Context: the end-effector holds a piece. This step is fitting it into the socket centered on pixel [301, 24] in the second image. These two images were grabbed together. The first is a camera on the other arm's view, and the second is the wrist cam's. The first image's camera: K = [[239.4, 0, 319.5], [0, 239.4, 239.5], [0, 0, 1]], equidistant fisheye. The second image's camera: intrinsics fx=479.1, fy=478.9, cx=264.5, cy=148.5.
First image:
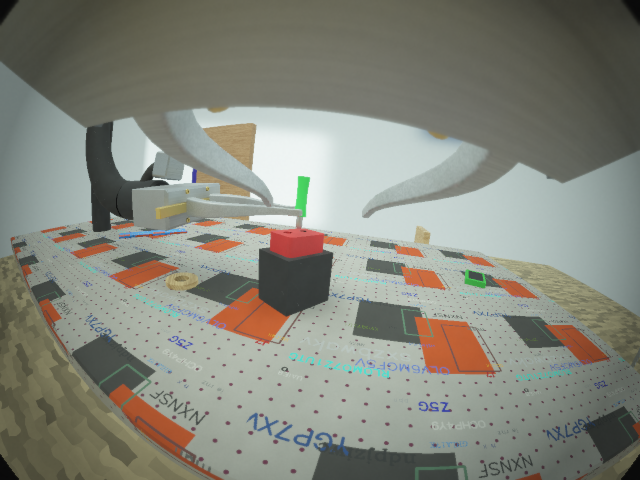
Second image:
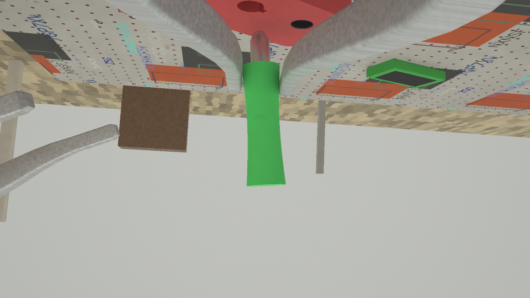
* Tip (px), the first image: [298, 228]
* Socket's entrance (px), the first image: [303, 231]
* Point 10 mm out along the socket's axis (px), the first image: [304, 220]
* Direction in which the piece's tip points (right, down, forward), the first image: [-0.11, 0.99, 0.12]
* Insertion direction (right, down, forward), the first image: [-0.09, 0.97, 0.21]
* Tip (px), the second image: [259, 32]
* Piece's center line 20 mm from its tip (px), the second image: [262, 99]
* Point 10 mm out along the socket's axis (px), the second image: [300, 57]
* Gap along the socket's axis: 3.8 mm
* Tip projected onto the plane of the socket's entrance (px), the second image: [259, 19]
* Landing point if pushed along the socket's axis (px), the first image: [298, 233]
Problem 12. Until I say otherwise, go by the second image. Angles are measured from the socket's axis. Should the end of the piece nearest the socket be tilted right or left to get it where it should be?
right
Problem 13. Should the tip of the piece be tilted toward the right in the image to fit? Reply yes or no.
yes
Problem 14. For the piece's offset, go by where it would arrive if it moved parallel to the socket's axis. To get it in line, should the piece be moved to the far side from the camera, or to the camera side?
To the far side from the camera, 2.5 mm.
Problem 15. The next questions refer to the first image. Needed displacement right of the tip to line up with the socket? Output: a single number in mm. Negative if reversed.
+4.5
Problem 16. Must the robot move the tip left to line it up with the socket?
No
